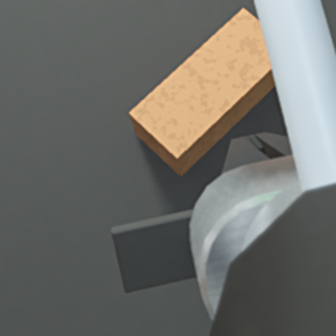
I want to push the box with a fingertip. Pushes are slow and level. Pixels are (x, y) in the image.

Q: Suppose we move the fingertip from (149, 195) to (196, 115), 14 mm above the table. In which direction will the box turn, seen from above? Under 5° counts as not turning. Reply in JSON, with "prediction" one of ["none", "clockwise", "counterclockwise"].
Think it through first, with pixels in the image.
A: In the image, it goes mostly up.
The center of mass is at (212, 91).
The push's line passes through the center of mass.
Pushing up, through the center of mass, slides it with almost no turn.
Answer: {"prediction": "none"}
